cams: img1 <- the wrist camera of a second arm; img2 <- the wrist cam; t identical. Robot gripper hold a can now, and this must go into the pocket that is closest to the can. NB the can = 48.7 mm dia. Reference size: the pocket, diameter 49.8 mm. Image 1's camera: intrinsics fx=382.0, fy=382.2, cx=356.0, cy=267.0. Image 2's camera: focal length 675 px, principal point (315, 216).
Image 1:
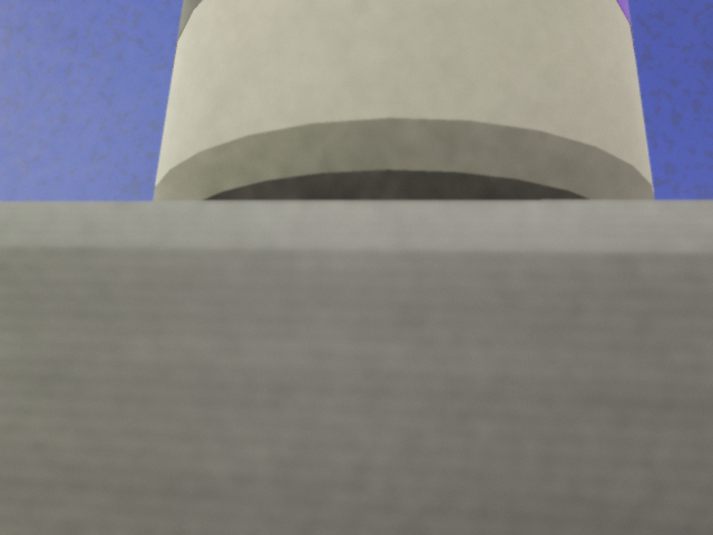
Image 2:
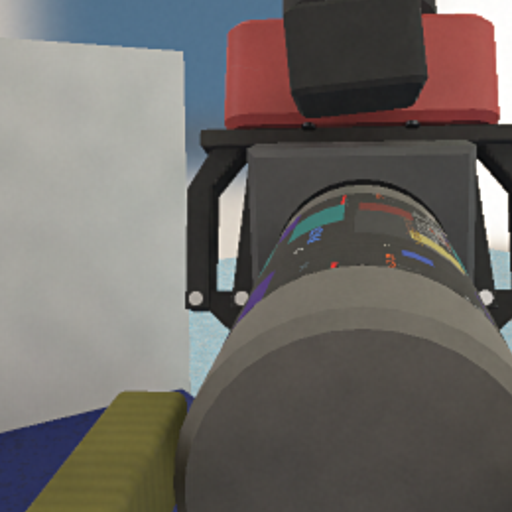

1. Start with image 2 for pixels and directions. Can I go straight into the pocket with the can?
Yes. It's lined up and straight, so push it straight in.
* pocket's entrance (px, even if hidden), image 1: (388, 307)
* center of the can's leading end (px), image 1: (388, 260)
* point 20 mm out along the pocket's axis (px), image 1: (390, 144)
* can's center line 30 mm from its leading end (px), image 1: (392, 37)
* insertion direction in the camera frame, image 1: [-0.03, 0.98, -0.21]
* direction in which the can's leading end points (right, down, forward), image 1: [-0.03, 0.98, -0.21]
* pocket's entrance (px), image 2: (362, 266)
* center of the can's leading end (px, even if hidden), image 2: (362, 272)
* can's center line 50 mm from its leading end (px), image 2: (363, 339)
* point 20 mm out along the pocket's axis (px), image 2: (362, 287)
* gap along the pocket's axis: 5 mm
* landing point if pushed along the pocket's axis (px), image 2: (362, 266)
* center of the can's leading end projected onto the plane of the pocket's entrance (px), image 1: (388, 307)
